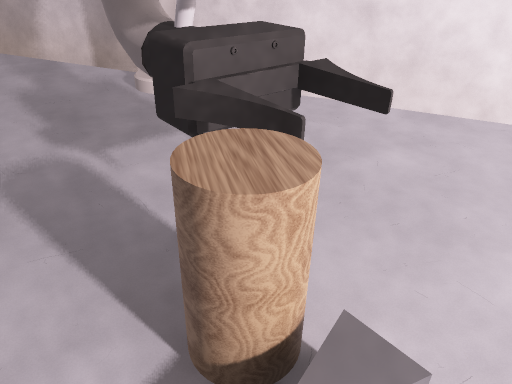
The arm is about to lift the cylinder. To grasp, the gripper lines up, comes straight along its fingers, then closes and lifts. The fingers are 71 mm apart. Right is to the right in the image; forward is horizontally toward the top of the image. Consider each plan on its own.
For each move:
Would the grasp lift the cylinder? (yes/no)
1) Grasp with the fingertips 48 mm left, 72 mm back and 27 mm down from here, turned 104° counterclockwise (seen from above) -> no
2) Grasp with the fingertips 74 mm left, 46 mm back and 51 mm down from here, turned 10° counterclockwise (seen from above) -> no
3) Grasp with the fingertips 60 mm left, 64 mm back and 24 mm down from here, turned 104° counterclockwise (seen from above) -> yes
